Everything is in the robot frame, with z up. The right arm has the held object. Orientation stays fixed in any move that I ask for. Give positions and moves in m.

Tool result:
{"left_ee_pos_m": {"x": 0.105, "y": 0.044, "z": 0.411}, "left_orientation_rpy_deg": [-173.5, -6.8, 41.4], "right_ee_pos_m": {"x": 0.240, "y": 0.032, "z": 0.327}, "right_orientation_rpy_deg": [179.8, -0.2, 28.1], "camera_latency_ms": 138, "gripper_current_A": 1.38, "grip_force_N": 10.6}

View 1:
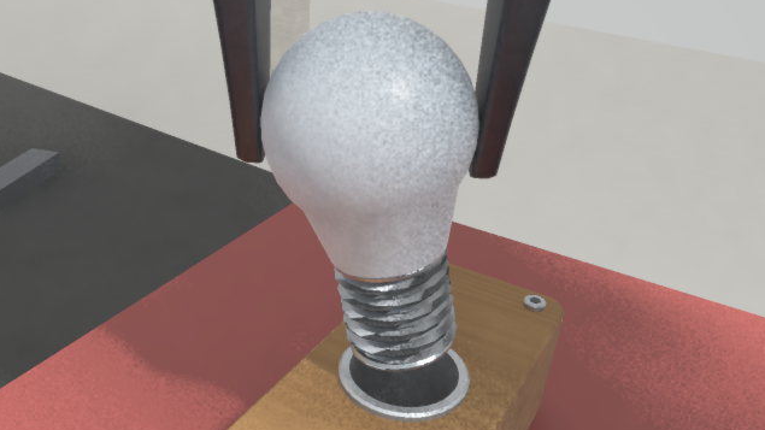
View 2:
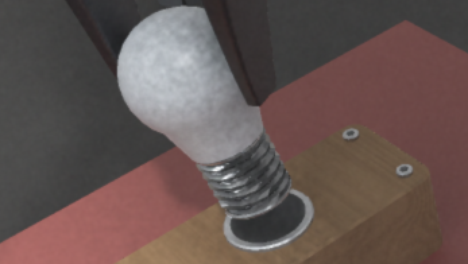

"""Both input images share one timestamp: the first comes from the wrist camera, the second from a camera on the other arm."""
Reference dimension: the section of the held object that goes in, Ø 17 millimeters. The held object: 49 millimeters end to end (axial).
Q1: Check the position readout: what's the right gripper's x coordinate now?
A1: 0.240

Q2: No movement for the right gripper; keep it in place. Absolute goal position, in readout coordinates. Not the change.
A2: {"x": 0.240, "y": 0.032, "z": 0.327}

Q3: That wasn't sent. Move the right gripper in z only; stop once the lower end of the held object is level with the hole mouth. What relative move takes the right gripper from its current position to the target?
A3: {"x": 0.000, "y": 0.000, "z": -0.006}
